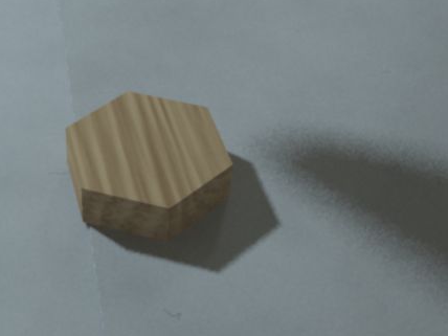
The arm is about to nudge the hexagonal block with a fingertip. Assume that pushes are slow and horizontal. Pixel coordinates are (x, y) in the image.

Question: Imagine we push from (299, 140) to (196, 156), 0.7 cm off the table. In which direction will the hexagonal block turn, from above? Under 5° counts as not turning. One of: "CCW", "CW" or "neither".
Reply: neither
